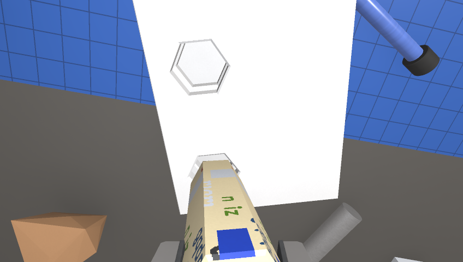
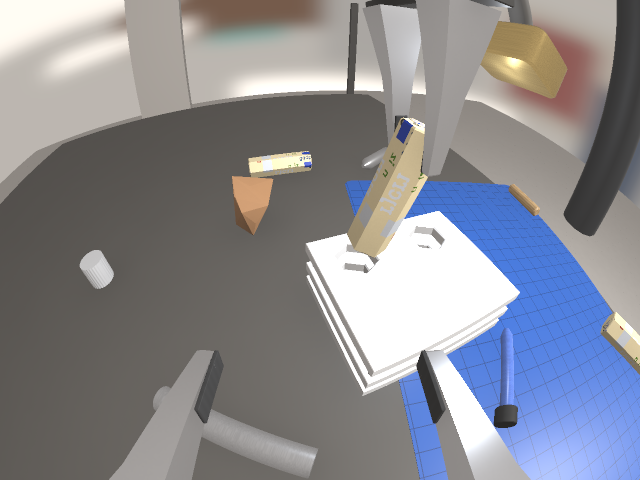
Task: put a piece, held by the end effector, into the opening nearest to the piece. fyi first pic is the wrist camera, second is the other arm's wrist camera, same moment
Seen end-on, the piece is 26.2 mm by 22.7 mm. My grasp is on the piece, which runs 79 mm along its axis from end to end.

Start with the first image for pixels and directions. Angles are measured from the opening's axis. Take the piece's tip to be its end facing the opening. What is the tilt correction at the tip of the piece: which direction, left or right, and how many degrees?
Right, 4°

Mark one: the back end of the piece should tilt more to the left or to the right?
left
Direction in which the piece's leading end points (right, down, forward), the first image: [-0.12, -0.14, 0.98]
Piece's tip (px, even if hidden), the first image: (216, 181)
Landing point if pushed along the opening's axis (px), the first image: (216, 168)
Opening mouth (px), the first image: (213, 174)
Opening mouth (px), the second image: (356, 257)

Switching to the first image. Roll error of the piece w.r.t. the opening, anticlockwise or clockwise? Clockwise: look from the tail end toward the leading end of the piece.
Clockwise

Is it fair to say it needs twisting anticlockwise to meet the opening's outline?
Yes
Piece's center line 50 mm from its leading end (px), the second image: (401, 175)

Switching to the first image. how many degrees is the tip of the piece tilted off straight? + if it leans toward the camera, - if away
-16°

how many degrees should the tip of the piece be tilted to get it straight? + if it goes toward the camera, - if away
+16°
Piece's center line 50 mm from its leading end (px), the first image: (225, 231)

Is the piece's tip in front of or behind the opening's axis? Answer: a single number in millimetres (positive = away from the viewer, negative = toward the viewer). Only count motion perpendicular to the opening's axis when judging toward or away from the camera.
-4
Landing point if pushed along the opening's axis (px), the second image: (363, 257)
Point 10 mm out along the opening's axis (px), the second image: (358, 245)
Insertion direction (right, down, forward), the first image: [-0.04, -0.40, 0.92]
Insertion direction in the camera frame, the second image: [-0.01, 0.75, 0.66]
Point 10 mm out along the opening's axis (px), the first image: (213, 185)
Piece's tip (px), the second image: (365, 243)
